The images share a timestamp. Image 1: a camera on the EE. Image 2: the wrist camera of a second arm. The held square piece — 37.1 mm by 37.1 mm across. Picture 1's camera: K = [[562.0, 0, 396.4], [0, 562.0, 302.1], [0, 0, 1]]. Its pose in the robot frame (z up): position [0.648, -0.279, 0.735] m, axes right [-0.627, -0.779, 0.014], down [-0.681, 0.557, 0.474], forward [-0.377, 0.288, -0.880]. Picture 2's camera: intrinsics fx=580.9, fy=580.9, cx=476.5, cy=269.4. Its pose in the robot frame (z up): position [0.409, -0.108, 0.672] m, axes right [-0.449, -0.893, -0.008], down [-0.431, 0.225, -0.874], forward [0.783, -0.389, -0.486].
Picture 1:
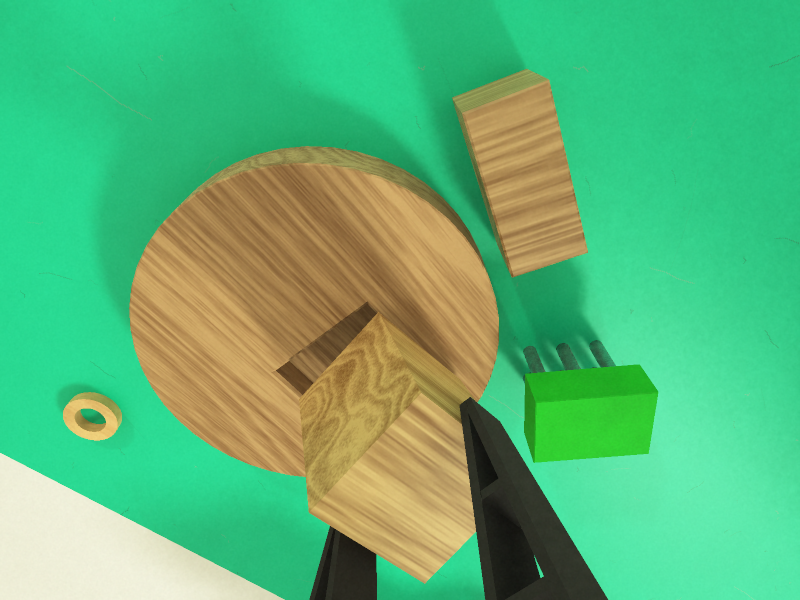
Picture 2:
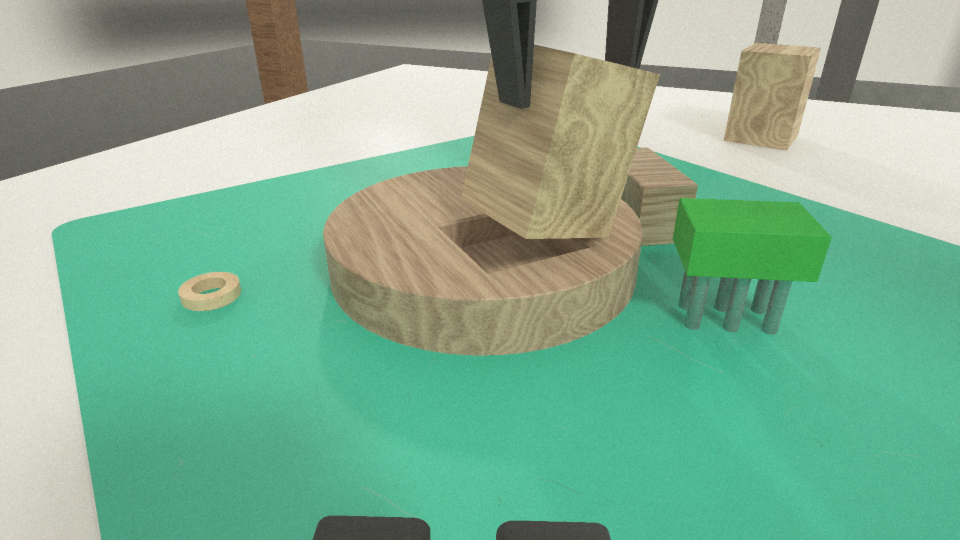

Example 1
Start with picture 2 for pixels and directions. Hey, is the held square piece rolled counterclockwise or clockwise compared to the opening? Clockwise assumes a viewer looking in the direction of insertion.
Counterclockwise
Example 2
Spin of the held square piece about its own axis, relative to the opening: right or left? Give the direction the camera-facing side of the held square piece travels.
Right
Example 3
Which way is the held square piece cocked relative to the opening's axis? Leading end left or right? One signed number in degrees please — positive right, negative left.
-12
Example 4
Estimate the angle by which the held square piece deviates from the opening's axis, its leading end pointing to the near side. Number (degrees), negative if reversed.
8
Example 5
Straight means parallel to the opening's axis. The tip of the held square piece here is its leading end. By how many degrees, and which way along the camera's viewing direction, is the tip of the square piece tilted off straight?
8° toward the camera
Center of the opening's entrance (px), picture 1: [360, 379]
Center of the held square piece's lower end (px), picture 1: [381, 388]
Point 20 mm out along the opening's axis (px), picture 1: [357, 418]
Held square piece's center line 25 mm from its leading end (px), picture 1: [397, 429]
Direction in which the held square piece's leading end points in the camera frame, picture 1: [-0.20, -0.31, 0.93]
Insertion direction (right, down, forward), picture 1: [-0.01, -0.47, 0.88]
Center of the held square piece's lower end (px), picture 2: [533, 217]
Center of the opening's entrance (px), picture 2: [512, 234]
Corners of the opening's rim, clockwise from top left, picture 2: [438, 224], [531, 205], [592, 245], [488, 271]
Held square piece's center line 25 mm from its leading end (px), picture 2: [552, 146]
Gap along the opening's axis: 7 mm
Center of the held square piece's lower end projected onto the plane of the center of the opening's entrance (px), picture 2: [533, 235]
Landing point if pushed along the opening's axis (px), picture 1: [381, 376]
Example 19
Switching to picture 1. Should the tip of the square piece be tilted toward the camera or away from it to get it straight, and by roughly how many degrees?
Toward the camera, 11°
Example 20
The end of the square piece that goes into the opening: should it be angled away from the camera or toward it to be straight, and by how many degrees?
Toward the camera, 11°
